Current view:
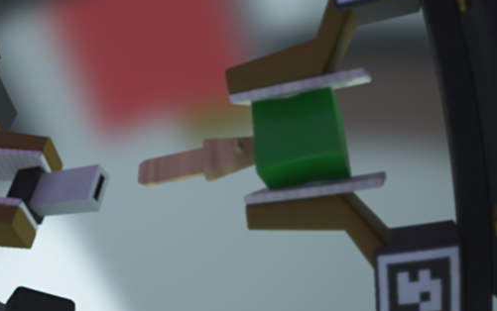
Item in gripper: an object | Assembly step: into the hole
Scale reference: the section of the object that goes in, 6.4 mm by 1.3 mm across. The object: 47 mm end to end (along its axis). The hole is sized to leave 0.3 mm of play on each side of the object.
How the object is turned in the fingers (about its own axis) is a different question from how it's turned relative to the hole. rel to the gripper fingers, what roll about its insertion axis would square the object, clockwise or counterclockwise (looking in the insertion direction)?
counterclockwise

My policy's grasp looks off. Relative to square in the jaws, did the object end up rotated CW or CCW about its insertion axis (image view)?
CW

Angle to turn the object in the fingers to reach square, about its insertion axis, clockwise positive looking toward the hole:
-29°

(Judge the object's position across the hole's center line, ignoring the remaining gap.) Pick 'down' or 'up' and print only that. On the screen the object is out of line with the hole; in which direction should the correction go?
down

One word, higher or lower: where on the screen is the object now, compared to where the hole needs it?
higher

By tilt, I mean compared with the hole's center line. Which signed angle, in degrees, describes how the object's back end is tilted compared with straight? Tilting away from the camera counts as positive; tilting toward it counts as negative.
+2°

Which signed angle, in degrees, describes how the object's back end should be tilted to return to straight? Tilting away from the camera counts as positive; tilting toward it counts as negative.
-2°

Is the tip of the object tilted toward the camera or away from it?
toward

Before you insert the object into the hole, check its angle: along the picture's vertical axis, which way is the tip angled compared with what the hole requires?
Down

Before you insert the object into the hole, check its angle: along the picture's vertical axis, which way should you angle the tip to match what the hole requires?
Up

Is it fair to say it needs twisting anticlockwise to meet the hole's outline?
No

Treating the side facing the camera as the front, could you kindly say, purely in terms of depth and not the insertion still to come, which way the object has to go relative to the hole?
Toward the front
